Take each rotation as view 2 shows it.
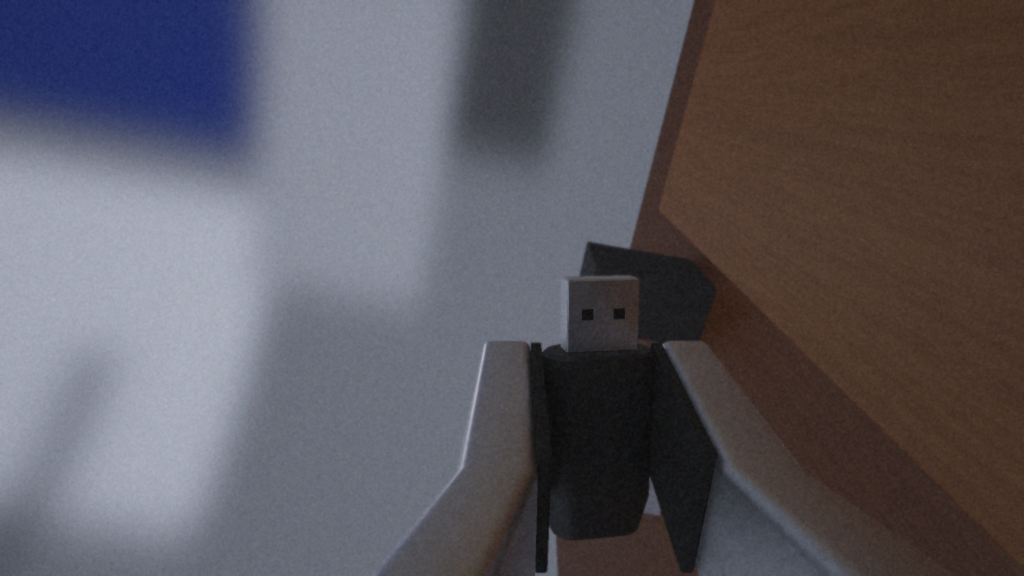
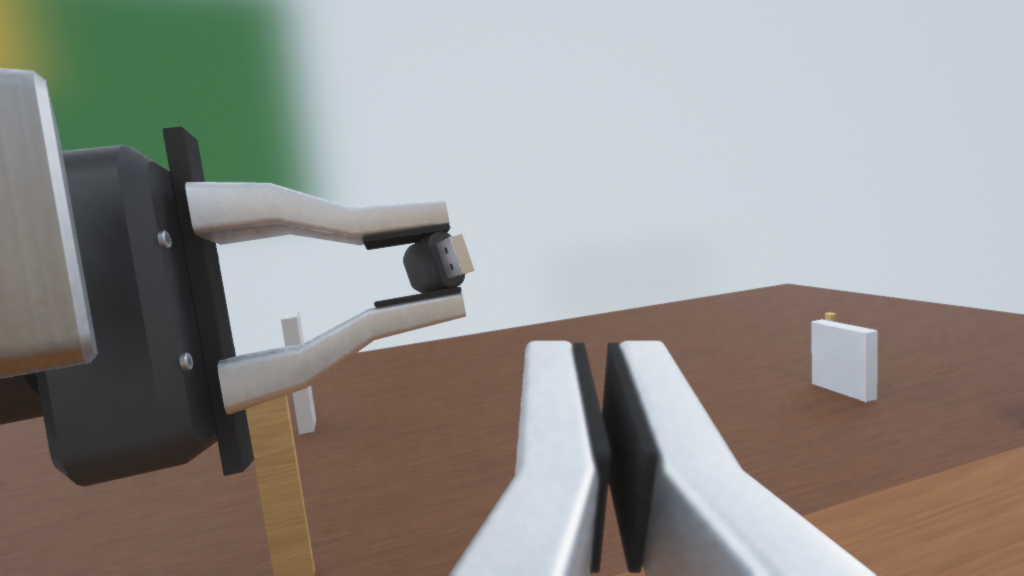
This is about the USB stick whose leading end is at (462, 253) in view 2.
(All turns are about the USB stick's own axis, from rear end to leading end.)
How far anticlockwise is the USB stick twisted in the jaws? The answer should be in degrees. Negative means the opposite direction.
9

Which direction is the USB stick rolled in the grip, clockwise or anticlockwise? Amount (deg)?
9 degrees anticlockwise
